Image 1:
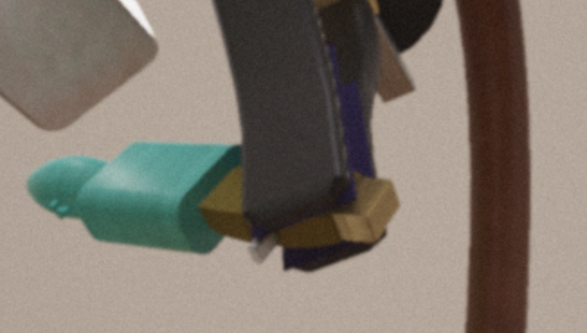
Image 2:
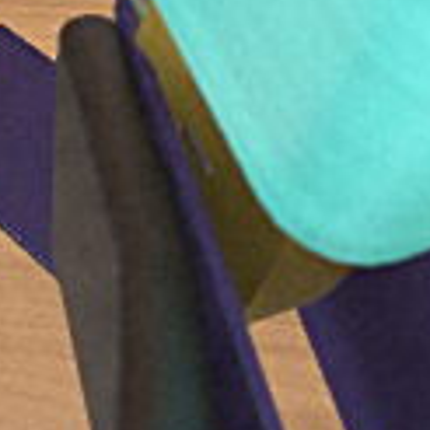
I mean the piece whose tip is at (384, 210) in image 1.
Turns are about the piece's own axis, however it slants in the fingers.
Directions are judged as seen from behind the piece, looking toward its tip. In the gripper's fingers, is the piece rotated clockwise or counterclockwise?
Counterclockwise
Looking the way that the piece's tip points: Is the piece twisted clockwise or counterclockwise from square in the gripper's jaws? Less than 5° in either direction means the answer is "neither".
Counterclockwise
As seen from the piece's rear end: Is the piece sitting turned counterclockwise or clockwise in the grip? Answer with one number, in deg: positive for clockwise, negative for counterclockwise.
-17
